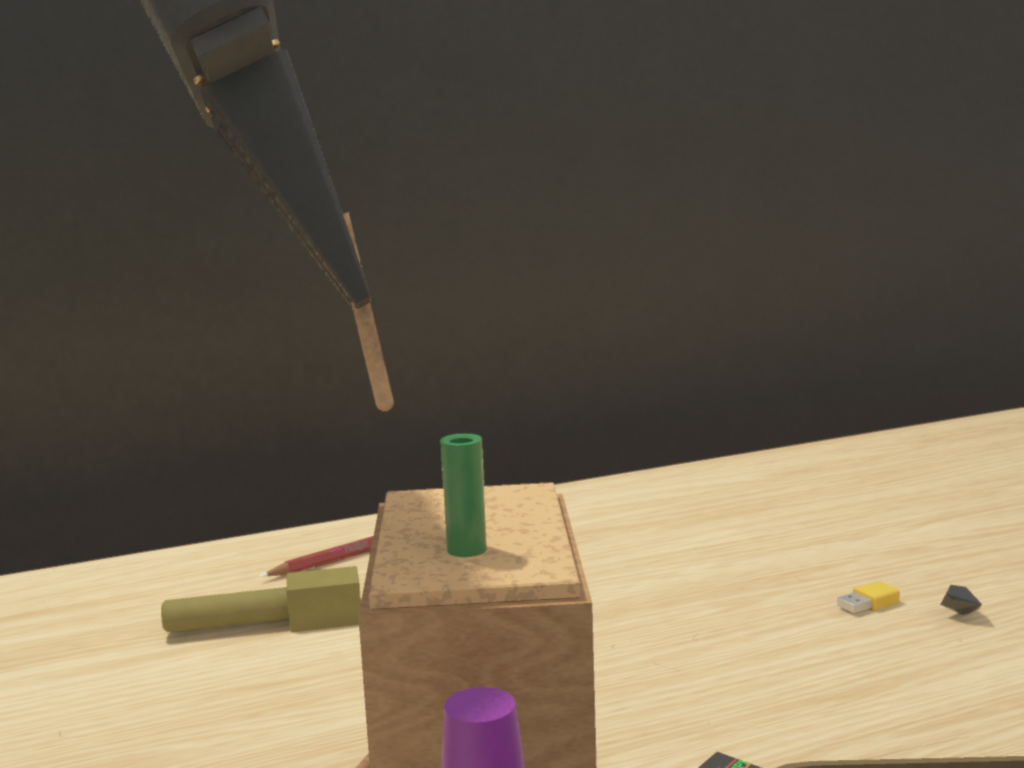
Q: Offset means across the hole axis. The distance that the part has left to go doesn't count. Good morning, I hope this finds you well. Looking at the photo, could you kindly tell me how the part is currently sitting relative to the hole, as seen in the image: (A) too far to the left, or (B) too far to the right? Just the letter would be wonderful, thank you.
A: A
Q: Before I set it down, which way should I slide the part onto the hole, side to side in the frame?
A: Right
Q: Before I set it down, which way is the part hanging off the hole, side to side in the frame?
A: Left
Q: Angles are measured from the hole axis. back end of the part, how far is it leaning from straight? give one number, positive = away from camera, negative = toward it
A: +3°
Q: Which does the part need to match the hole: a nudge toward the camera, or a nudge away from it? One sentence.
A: It needs a nudge toward the camera.
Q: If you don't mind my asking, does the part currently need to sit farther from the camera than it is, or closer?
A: closer
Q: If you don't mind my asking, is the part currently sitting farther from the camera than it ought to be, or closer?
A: farther
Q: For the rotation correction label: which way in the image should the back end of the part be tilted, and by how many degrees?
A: Right, 10°
